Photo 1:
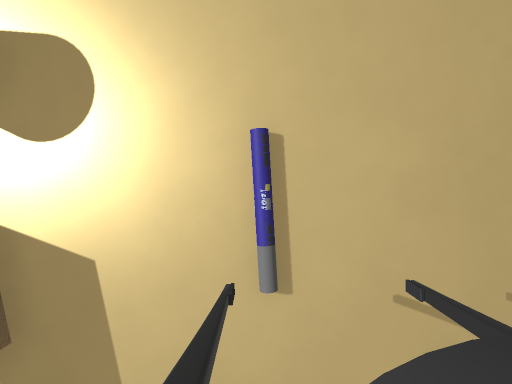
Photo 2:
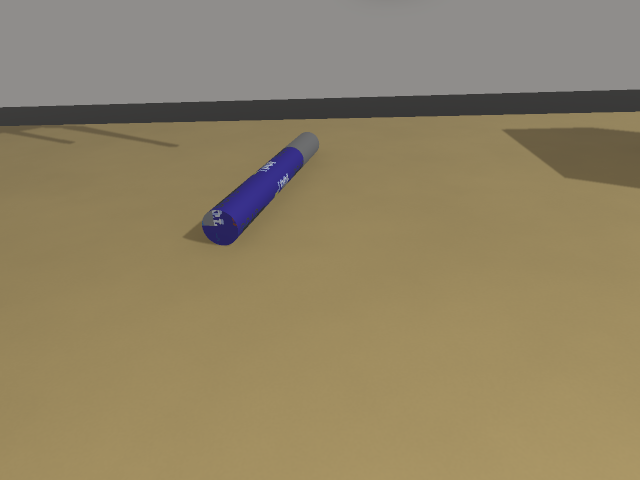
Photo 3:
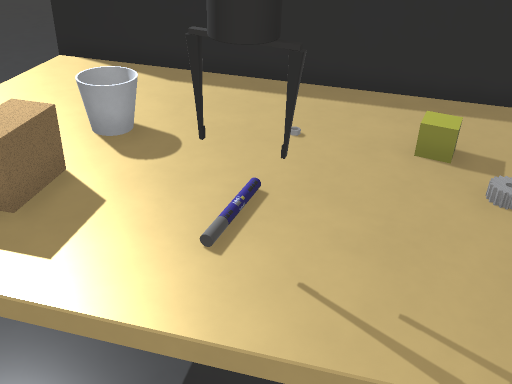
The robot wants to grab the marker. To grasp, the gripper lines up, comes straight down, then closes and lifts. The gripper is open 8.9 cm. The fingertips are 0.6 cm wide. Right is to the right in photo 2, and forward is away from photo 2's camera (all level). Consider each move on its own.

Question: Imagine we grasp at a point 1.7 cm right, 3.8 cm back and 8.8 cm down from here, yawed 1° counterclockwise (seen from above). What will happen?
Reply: The fingers miss it, and close on air.

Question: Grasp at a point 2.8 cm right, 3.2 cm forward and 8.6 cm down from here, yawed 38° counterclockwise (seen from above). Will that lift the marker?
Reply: No
